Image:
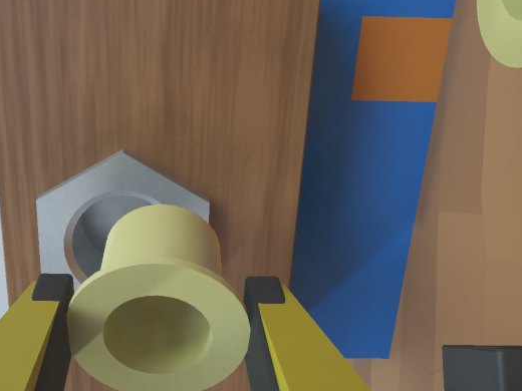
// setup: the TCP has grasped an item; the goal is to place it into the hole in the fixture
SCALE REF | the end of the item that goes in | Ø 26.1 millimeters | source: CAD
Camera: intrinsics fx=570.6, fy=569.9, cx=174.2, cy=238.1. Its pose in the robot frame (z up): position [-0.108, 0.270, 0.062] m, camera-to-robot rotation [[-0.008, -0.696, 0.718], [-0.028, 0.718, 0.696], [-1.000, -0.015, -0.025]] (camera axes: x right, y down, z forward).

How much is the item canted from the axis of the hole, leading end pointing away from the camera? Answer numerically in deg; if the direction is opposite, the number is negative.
-14
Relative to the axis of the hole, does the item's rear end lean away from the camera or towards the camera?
away
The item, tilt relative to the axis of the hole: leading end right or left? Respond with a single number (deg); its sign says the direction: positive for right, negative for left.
1
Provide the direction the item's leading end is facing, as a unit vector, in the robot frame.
[0.99, 0.15, -0.03]
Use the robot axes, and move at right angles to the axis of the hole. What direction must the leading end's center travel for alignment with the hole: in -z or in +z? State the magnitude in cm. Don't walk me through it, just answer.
+z, 1.08 cm
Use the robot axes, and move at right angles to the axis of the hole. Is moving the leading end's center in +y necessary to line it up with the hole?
yes
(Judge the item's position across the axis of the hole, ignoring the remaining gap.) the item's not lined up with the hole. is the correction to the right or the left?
to the left
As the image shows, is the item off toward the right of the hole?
Yes
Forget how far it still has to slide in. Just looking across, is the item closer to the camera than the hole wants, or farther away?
closer
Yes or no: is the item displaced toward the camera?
Yes
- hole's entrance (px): [123, 247]
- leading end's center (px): [162, 253]
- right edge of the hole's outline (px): [175, 252]
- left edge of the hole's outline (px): [71, 243]
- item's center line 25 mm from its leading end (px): [157, 330]
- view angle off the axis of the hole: 23 deg
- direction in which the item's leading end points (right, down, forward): [0.02, -0.58, 0.82]
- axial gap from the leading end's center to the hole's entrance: 2.76 cm
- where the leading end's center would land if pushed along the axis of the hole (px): [163, 213]
